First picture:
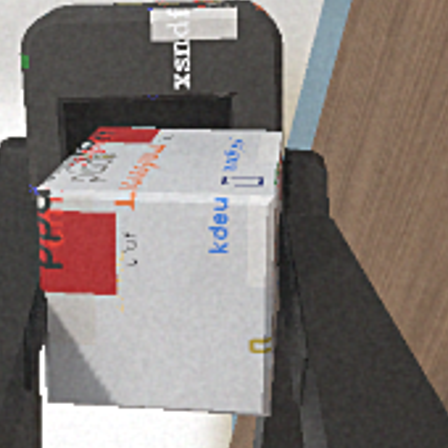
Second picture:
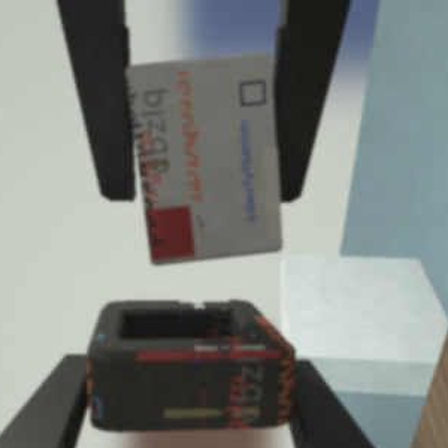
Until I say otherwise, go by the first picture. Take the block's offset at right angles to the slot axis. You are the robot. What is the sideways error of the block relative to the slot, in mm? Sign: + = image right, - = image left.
+7.2 mm
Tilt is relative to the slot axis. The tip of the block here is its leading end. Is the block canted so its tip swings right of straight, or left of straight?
Right
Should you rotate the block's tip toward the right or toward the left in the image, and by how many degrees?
Toward the left, 7°
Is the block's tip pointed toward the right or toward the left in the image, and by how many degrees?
Toward the right, 7°
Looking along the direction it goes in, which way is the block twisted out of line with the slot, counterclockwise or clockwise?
It's twisted 2° clockwise out of line.
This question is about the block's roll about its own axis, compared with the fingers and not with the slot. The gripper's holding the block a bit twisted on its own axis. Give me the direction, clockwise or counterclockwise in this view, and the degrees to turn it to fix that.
Clockwise, 3°
